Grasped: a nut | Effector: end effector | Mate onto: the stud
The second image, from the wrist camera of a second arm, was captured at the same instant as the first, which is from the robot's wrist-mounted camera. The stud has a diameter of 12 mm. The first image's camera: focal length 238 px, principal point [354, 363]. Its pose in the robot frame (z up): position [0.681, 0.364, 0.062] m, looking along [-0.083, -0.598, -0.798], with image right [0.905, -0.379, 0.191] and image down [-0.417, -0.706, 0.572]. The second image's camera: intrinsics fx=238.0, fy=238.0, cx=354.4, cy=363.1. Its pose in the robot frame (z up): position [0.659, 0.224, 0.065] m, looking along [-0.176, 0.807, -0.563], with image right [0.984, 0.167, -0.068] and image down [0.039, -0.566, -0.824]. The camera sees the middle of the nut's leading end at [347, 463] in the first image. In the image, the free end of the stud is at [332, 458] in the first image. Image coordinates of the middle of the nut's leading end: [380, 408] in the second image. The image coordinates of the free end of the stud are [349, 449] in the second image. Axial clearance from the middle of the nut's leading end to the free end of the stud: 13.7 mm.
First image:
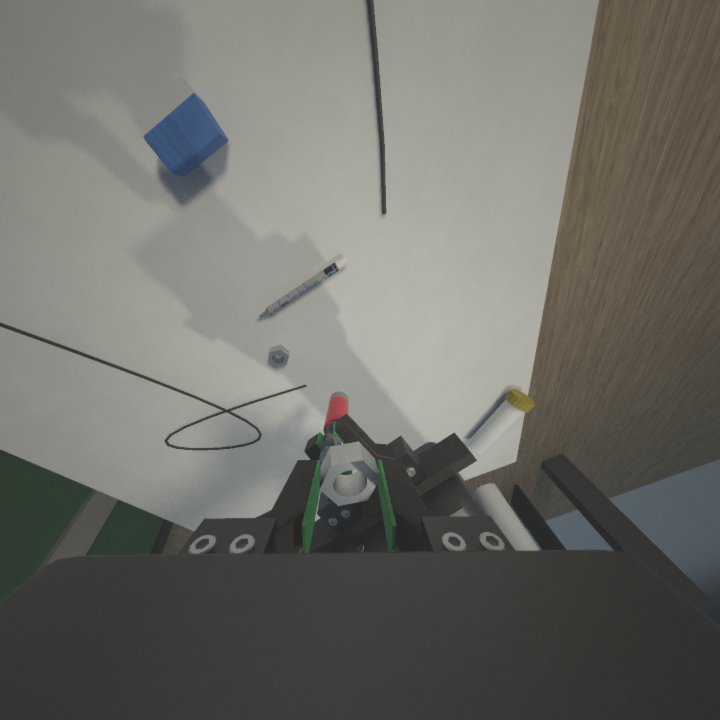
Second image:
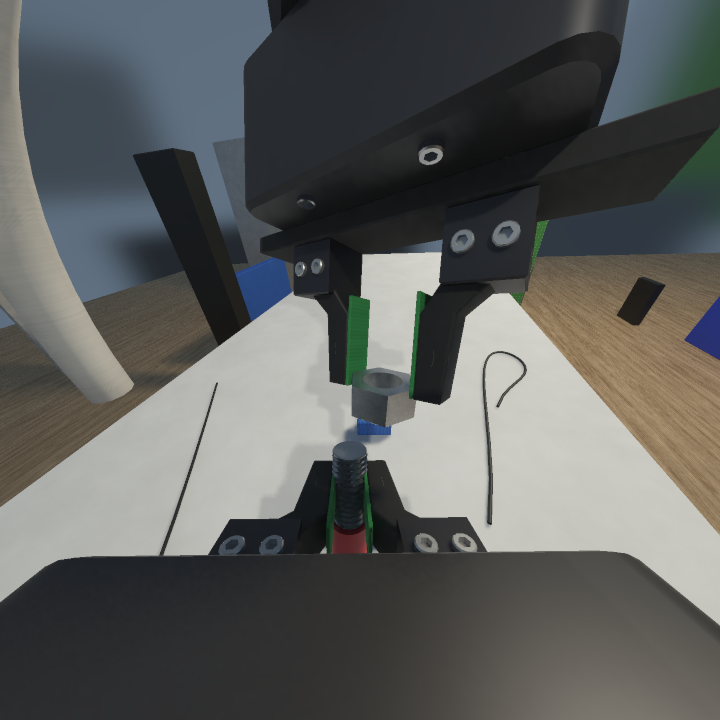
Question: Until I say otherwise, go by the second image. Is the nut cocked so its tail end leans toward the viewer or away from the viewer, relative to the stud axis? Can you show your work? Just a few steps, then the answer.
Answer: Leading end at [380, 408]
10 mm back along its center line: [382, 380]
If it were straight, that would be at [381, 378]
The difference has a component of 1.3 px toward the viewer
At about 0.8 px/mm, that's 1.3 / 0.8 = 1.6 mm
Its tail end leans asin(1.6 / 10) = 9° that way, so its leading end points away from the viewer
=> Toward

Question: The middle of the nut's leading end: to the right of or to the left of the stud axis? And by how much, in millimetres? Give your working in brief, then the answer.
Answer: Leading end at [380, 408], stud at [349, 449]
Gap along the axis ≈ 13.7 mm
Pushed straight on, it lands at [379, 446]
Its miss has a component of 29.6 px to the right
Scale that way ≈ 2.98 px/mm
Offset = 29.6 / 2.98 = 9.9 mm
=> Right, 9.9 mm

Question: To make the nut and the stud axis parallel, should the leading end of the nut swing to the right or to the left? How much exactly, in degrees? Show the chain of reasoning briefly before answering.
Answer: Leading end at [380, 408]
10 mm back along its center line: [382, 380]
If it were straight, that would be at [381, 378]
The difference has a component of 1.1 px to the right
At about 3.16 px/mm, that's 1.1 / 3.16 = 0.3 mm
Its tail end leans asin(0.3 / 10) = 2° that way, so its leading end points to the left
=> Right, 2°

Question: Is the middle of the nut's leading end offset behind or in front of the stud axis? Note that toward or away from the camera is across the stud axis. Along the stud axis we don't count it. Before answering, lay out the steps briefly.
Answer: The second image: leading end at [380, 408], stud at [349, 449]
The first image: leading end at [347, 463], stud at [332, 458]
Let g be the gap along the axis, d the offset away from the second image's camera, and s the offset to the right in the second image
s ≈ 9.9 mm
In the second image it looks 12.7 mm out along the axis: 0.86 g + 0.5 d - 0.03 s = 12.7
In the first image it looks 1.3 mm out along the axis: 0.58 g - 0.63 d - 0.52 s = 1.3
Solving: g = 13.7 mm, d = 2.4 mm
=> Behind
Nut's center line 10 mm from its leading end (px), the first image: [350, 483]
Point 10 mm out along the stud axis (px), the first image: [330, 472]
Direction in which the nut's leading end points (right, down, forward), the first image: [-0.14, -0.34, 0.93]
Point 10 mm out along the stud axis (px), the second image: [349, 420]
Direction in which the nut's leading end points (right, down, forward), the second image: [-0.03, 0.94, 0.34]
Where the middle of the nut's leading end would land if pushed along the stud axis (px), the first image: [347, 443]

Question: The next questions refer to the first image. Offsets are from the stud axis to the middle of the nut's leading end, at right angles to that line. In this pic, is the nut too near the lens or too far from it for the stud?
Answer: Too near

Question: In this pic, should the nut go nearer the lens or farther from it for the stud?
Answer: Farther
